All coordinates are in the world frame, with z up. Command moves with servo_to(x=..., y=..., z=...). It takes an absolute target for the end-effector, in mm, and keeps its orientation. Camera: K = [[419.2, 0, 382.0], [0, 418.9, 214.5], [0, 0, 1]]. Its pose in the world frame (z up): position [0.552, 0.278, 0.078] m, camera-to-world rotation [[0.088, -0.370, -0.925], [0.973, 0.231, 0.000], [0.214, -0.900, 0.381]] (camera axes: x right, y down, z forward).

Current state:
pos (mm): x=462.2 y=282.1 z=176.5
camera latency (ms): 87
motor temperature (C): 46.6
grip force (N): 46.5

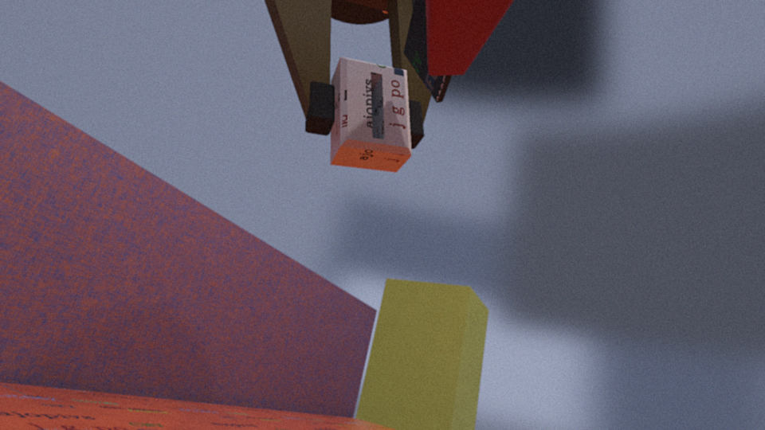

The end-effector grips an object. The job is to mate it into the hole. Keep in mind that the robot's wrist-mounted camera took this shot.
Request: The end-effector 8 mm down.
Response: servo_to(x=462.2, y=282.1, z=168.5)
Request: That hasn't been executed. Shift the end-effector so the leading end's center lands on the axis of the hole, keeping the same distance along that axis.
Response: servo_to(x=464.5, y=273.5, z=171.6)
